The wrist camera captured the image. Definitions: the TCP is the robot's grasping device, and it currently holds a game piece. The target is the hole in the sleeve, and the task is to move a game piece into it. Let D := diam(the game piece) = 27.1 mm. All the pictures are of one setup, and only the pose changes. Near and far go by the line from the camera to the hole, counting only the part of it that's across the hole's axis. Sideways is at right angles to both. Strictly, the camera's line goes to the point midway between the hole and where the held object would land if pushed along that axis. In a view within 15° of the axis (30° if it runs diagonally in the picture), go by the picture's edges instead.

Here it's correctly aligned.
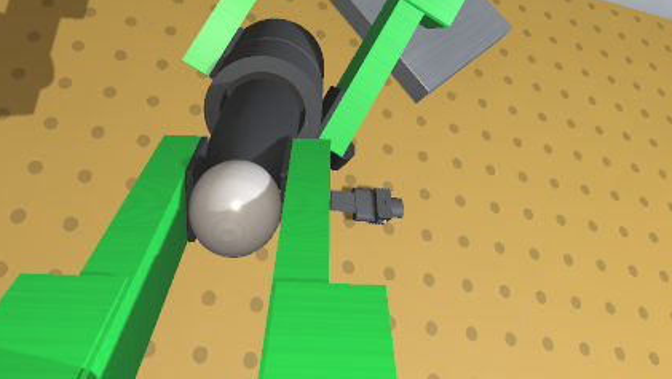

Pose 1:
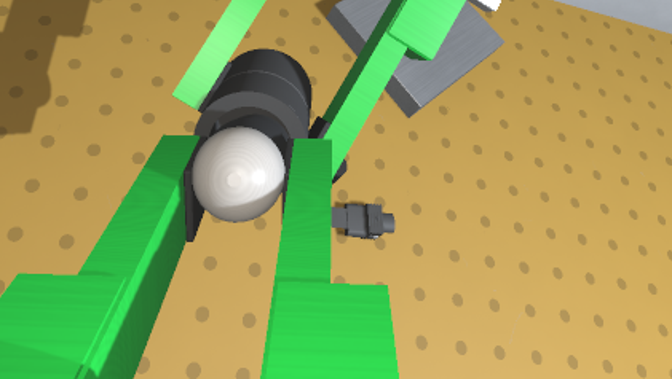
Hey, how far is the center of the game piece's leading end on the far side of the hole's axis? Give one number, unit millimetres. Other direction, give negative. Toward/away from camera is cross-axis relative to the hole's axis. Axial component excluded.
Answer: -2
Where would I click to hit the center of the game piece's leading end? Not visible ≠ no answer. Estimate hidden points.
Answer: [254, 152]
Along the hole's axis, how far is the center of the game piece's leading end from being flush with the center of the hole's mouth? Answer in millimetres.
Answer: 7 mm

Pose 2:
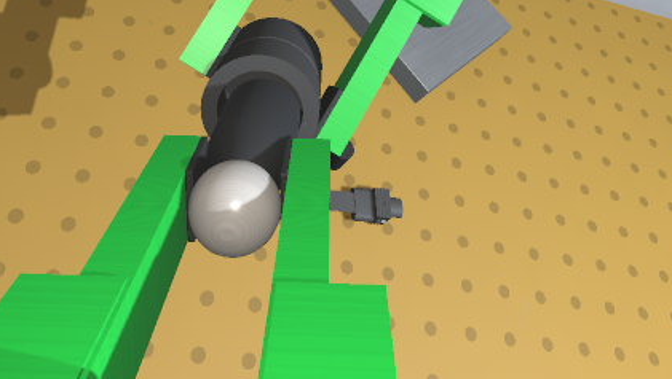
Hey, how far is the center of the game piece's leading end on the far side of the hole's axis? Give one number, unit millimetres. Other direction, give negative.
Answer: 0
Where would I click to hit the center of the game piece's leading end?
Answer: [262, 113]
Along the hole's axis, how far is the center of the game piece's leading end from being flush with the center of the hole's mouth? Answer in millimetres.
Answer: 0 mm

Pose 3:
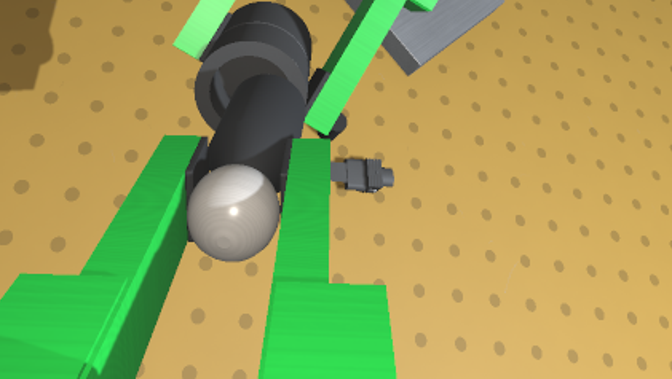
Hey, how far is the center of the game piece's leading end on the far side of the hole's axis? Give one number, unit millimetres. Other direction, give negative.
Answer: -2
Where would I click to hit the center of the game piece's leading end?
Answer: [268, 108]
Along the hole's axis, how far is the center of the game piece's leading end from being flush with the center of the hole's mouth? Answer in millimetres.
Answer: 12 mm

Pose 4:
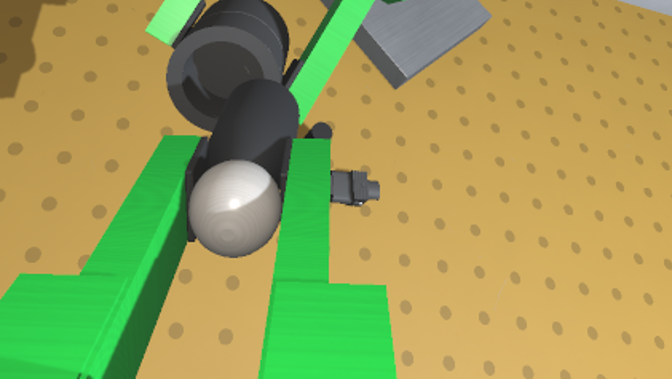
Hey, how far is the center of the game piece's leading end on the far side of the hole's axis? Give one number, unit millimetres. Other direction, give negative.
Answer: +2
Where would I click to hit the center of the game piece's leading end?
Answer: [262, 113]
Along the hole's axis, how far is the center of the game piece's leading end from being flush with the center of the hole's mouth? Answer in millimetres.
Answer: 10 mm
